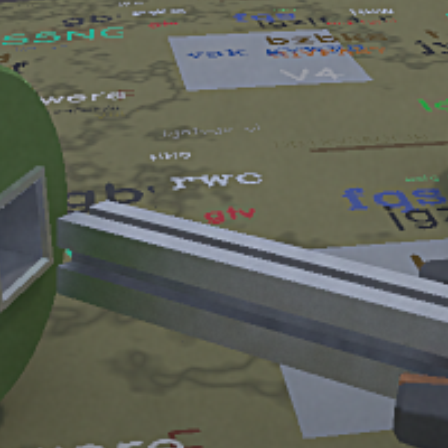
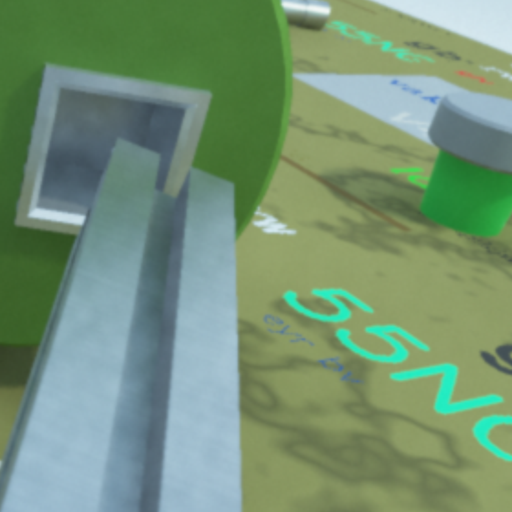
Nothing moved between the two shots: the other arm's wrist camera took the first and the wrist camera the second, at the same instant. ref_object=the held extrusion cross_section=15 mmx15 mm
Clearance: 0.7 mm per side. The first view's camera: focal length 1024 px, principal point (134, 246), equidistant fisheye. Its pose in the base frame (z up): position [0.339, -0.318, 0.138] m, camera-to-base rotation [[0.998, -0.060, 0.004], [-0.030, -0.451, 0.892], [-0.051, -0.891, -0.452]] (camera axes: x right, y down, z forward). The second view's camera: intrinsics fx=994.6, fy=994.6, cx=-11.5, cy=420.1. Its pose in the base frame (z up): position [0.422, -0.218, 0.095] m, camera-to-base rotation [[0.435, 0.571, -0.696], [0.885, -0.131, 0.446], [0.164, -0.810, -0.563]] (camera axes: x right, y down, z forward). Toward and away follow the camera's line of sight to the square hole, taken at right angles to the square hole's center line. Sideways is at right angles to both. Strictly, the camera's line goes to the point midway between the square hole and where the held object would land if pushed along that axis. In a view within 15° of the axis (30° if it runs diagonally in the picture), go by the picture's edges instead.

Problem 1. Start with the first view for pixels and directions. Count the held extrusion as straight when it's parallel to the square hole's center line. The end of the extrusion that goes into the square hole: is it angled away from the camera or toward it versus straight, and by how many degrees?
Away from the camera, 10°

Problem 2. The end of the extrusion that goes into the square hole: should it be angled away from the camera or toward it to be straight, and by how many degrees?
Toward the camera, 10°

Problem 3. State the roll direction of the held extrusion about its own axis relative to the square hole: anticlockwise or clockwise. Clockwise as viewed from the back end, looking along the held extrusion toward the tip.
Clockwise

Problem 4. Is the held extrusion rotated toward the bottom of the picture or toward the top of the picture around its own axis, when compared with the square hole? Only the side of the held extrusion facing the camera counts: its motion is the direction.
Up

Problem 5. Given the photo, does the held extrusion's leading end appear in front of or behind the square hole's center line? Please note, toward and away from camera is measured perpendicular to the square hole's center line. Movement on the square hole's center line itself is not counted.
Behind

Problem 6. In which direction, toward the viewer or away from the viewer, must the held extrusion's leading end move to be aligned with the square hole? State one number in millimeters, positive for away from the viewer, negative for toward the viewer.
-5

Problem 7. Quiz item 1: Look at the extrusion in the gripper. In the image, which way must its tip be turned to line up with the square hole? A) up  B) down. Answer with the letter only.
B

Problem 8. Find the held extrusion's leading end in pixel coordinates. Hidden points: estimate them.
(82, 246)

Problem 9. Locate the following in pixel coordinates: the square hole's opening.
(22, 238)

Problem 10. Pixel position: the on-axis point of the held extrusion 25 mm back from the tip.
(191, 276)

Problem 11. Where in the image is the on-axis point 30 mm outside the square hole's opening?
(166, 262)

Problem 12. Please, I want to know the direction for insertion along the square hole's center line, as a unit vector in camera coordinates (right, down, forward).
[-0.91, -0.15, 0.39]

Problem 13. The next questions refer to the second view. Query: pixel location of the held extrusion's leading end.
(150, 215)

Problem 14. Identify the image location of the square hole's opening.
(109, 162)

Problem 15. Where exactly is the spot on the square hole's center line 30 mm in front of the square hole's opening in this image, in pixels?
(137, 263)

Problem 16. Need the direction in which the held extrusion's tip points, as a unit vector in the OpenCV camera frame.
[0.20, -0.52, 0.83]

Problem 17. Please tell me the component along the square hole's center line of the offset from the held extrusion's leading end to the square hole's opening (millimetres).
10 mm

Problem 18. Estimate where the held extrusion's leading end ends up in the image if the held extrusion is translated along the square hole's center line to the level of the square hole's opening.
(140, 184)

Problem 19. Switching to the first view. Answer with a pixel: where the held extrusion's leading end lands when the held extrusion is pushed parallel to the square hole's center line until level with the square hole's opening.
(35, 238)
